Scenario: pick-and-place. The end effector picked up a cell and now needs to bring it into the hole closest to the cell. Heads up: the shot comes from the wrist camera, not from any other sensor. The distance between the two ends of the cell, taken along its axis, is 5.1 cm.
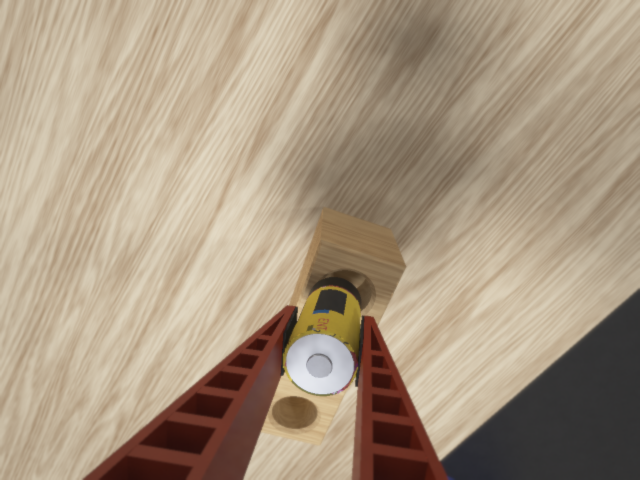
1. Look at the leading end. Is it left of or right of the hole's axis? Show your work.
Leading end at x=334, y=301, hole at x=344, y=296
Gap along the axis ≈ 4.5 mm
Pushed straight in, it lands at x=334, y=296
Its miss has a component of 9.9 px left
Scale that way ≈ 2.02 px/mm
Offset = 9.9 / 2.02 = 4.9 mm
Answer: Left
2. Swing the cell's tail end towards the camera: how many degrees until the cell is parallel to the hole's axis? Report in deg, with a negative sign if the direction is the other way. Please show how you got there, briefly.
If it were straight, the cell would be seen about 34° from end-on
It's seen about 26° from end-on
Its tail end leans 34 - 26 = 8° towards the camera, so its leading end points away from the camera
Answer: -8
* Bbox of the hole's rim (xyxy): [317, 272, 371, 318]
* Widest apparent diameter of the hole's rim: 55 px
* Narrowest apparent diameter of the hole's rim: 46 px
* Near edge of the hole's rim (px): x=344, y=272
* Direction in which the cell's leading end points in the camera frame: [0.10, -0.24, 0.97]
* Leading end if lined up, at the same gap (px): x=344, y=301
